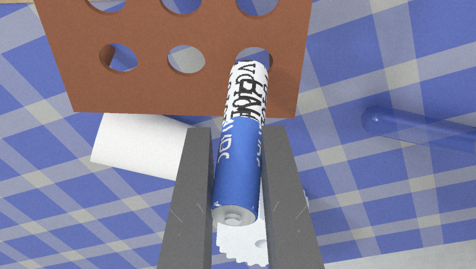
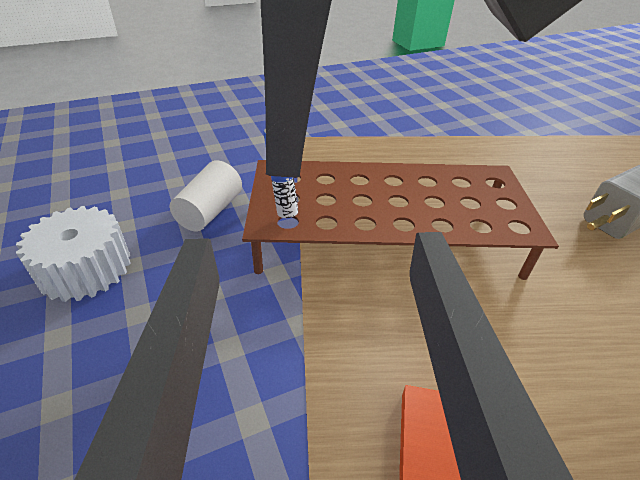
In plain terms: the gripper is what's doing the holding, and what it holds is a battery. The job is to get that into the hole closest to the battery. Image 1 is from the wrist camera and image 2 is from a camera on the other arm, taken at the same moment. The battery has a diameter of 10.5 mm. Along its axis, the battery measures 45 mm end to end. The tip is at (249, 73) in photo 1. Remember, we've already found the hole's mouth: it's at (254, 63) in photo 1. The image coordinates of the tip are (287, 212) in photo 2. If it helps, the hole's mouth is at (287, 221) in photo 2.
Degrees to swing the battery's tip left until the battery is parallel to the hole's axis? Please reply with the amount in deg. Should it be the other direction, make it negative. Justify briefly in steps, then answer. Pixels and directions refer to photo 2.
Tip at (287, 212)
10 mm back along its center line: (285, 195)
If it were straight, that would be at (287, 196)
The difference has a component of 2.2 px left
At about 2.07 px/mm, that's 2.2 / 2.07 = 1.1 mm
Its back end leans asin(1.1 / 10) = 6° that way, so its tip points right
Answer: 6
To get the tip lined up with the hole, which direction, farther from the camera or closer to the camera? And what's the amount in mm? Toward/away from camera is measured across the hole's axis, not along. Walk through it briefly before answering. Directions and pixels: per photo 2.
Photo 2: tip at (287, 212), hole at (287, 221)
Photo 1: tip at (249, 73), hole at (254, 63)
Let g be the gap along the axis, d the offset away from photo 2's camera, and s the offset to the right in photo 2
s ≈ 0.1 mm
In photo 2 it looks 4.4 mm out along the axis: 0.77 g + 0.64 d = 4.4
In photo 1 it looks -1.3 mm across the axis (right is positive): -1.0 d - 0.03 s = -1.3
Solving: g = 4.6 mm, d = 1.3 mm
Answer: closer, 1.3 mm
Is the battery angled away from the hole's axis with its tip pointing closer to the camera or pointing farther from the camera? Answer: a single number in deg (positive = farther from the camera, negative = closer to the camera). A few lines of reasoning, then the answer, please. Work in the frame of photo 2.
Tip at (287, 212)
10 mm back along its center line: (285, 195)
If it were straight, that would be at (287, 196)
The difference has a component of 0.9 px farther from the camera
At about 1.23 px/mm, that's 0.9 / 1.23 = 0.7 mm
Its back end leans asin(0.7 / 10) = 4° that way, so its tip points closer to the camera
Answer: -4
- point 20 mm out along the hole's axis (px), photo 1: (254, 110)
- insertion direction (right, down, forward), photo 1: [0.03, -0.71, 0.70]
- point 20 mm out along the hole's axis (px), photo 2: (287, 188)
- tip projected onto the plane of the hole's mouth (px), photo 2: (288, 219)
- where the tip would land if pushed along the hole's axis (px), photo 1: (249, 63)
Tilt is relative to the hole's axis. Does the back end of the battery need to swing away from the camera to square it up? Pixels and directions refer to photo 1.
No
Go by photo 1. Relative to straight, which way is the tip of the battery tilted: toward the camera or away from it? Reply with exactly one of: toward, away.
toward
